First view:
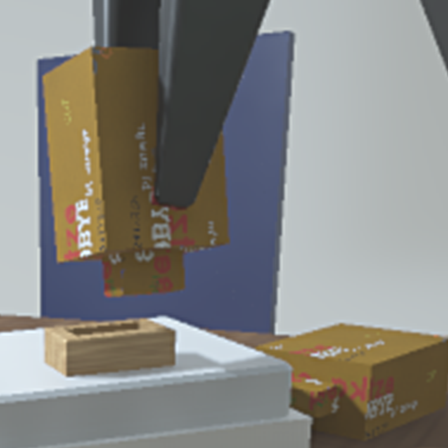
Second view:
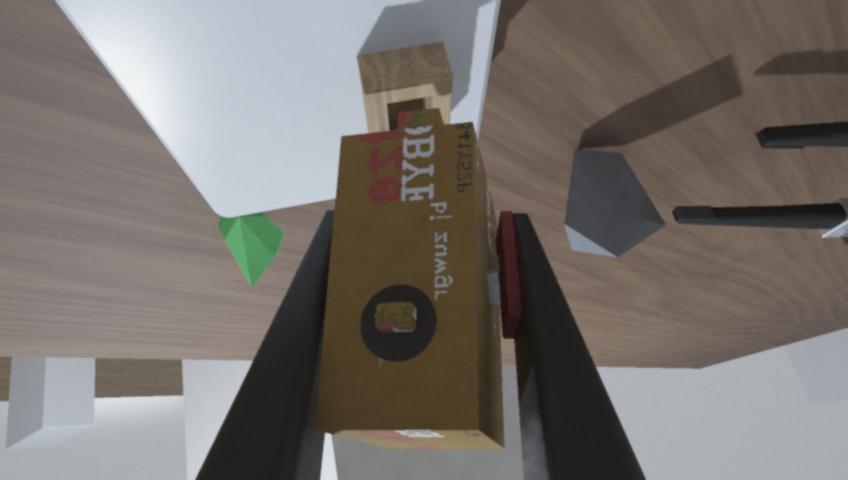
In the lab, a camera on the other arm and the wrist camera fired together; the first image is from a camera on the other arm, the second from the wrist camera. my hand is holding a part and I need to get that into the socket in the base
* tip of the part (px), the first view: [145, 293]
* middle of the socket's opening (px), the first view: [108, 328]
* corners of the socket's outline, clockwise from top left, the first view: [63, 329], [139, 321], [154, 328], [76, 335]
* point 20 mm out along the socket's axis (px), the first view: [109, 258]
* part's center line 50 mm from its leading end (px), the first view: [132, 112]
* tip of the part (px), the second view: [429, 137]
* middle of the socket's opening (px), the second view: [410, 129]
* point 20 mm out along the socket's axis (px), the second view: [428, 202]
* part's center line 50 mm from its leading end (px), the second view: [425, 367]
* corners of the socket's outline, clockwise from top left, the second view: [386, 103], [432, 95], [431, 151], [391, 158]
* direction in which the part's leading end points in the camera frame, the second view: [0.02, -0.92, 0.39]
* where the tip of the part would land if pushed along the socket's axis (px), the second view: [420, 102]
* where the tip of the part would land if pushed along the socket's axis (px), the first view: [144, 326]
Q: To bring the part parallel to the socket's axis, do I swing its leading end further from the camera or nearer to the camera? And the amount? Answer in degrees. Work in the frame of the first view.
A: further, 12°
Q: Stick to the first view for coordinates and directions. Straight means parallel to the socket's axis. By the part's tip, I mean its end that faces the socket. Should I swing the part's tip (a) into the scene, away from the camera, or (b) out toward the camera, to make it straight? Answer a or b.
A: a
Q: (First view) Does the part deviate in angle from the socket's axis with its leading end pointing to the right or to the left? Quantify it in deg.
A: right, 5°
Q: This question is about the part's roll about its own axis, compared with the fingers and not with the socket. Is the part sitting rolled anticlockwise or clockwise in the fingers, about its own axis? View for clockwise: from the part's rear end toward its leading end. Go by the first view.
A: anticlockwise
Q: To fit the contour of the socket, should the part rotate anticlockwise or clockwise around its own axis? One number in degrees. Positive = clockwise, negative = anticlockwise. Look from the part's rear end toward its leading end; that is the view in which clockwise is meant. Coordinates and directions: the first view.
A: +13
